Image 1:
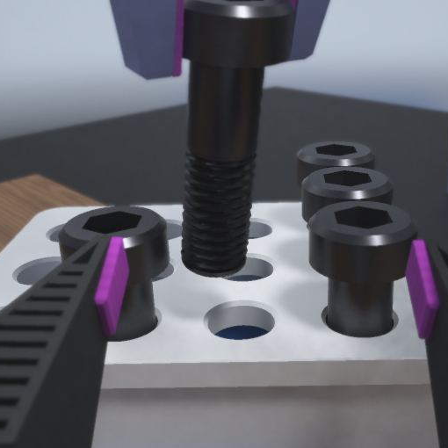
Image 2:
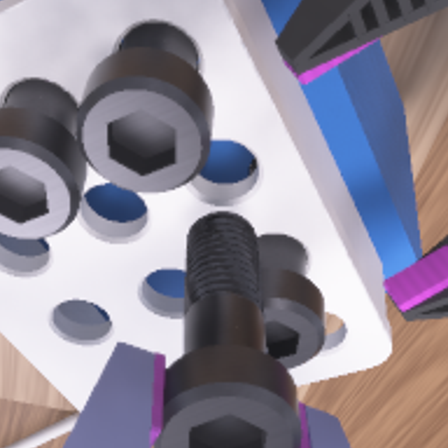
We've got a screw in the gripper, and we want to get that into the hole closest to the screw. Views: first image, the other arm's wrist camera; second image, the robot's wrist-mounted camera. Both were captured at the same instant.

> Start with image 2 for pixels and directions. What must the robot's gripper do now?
Tilt the screw's back end 4° to the left and 10° further from the camera, pivoting on its tip. Shift the screw 1 mm to the left and 6 mm nearer to the camera. Then push it straight in.
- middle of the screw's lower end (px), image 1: [213, 260]
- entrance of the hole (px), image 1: [241, 318]
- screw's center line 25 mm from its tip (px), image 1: [220, 165]
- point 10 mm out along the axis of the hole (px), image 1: [239, 282]
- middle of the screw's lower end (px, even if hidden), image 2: [222, 241]
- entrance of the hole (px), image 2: [222, 173]
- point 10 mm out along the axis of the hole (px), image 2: [219, 202]
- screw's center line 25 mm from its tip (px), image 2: [223, 310]
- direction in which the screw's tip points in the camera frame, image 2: [0.00, -0.67, 0.74]
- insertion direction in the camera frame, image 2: [0.07, -0.79, 0.61]
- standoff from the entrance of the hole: 15 mm
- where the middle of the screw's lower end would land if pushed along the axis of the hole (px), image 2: [226, 196]
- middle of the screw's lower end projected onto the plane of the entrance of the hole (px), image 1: [216, 314]
